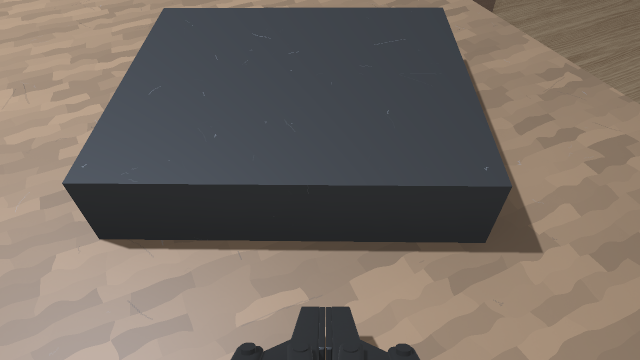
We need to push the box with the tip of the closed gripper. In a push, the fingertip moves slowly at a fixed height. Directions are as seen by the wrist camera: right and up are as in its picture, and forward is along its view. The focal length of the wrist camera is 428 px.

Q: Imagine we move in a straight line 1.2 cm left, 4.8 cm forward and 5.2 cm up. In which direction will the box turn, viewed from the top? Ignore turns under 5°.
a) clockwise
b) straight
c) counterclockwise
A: b

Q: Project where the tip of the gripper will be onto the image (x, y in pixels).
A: [299, 187]

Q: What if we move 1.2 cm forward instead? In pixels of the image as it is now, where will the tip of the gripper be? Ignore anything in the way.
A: [326, 320]

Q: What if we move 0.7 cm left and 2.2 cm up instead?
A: [306, 272]

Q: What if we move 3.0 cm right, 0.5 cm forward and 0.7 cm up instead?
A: [405, 309]

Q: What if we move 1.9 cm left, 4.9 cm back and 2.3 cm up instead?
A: [253, 310]
